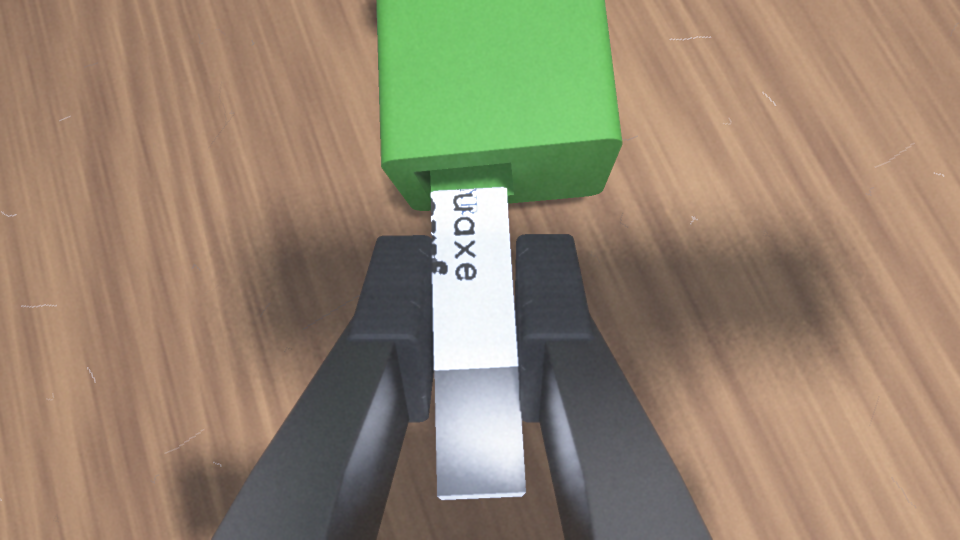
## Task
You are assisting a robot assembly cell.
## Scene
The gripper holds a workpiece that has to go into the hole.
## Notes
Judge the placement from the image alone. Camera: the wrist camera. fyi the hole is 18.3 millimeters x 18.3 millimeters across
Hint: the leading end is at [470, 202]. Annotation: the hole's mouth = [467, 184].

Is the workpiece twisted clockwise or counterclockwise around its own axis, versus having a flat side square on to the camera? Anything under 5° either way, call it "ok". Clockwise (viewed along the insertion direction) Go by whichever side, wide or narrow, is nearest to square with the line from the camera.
ok
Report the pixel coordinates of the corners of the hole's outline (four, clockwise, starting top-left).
[413, 172], [511, 162], [514, 194], [431, 202]
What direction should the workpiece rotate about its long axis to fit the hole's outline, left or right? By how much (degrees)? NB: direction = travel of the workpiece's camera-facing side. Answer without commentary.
Left, 4°
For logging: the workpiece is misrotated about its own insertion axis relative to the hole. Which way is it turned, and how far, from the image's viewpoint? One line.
clockwise 4 degrees
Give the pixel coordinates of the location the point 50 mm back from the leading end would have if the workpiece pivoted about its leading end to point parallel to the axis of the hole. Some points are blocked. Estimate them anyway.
[486, 454]
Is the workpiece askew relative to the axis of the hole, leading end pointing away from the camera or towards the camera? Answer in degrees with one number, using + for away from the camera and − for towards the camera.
5
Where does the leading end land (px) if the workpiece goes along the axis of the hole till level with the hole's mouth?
[469, 189]
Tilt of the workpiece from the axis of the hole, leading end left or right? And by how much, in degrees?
Right, 1°
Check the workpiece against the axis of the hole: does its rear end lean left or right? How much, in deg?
Left, 1°
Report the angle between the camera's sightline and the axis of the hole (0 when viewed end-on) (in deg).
70°
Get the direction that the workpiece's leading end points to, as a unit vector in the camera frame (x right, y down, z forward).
[-0.05, -0.96, 0.28]
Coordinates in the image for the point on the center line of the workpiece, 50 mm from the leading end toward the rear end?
[481, 457]
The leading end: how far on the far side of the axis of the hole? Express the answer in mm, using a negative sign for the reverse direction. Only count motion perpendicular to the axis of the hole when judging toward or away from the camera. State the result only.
3
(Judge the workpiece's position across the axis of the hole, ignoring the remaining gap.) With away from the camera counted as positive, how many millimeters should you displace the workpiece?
-3 mm
